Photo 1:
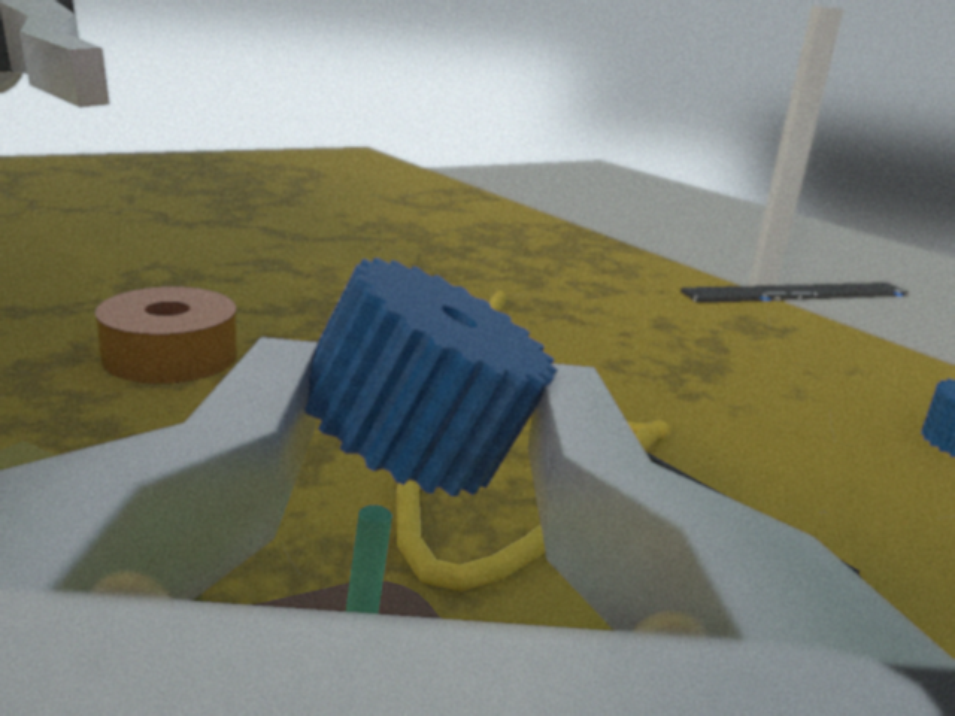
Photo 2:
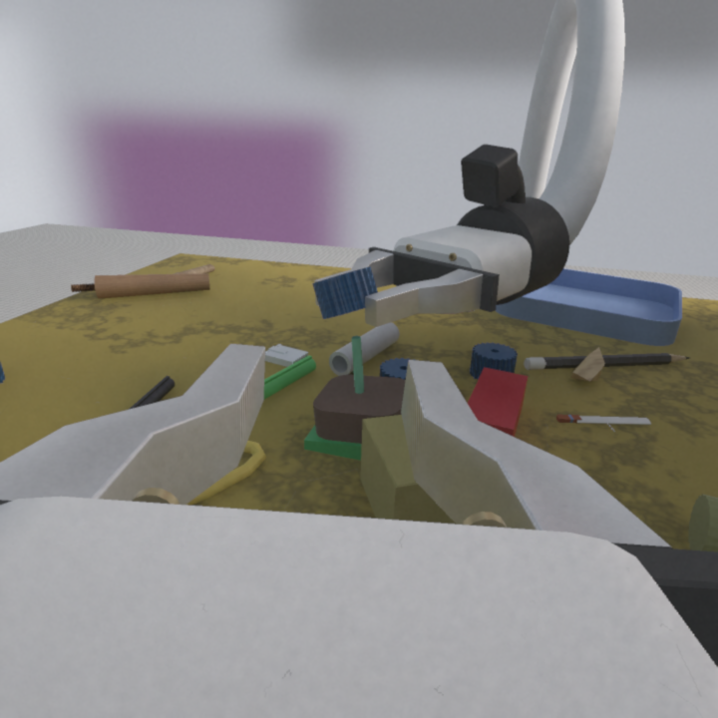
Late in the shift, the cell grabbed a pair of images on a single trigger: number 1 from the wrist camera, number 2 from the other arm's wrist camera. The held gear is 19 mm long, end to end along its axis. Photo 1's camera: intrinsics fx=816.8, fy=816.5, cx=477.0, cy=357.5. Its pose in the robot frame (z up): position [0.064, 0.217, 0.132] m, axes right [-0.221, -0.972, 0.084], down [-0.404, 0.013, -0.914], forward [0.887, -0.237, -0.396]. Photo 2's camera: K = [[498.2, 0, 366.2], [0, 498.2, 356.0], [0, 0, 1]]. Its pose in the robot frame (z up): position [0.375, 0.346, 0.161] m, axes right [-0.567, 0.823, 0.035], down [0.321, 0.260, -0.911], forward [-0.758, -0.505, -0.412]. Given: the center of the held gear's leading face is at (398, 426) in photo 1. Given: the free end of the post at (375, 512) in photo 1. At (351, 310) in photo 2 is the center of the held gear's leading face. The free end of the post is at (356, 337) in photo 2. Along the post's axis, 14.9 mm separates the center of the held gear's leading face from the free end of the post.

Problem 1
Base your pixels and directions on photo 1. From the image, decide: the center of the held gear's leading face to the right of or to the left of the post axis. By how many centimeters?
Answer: right, 0.15 cm
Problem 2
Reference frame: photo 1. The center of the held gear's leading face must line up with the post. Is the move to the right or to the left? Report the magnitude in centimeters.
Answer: left, 0.15 cm
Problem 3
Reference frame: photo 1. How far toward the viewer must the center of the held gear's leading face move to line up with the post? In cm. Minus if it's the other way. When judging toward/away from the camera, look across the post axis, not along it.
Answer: +0.04
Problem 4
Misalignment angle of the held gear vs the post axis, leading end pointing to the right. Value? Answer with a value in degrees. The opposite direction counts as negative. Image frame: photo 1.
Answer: -19
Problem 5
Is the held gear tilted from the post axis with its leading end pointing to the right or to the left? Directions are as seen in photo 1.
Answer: left
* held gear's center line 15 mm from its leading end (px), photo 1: (445, 342)
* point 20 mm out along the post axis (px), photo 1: (391, 394)
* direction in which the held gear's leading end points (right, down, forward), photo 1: [-0.48, 0.83, 0.30]
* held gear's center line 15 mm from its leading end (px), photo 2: (343, 283)
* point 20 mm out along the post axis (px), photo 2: (353, 301)
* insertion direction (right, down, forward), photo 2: [0.05, 0.92, 0.39]
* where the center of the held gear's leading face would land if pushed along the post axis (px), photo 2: (353, 336)
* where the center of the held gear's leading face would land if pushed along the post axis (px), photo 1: (385, 512)
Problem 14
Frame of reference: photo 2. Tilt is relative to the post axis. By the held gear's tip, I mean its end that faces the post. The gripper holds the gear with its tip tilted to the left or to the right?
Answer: The tip is tilted to the right.
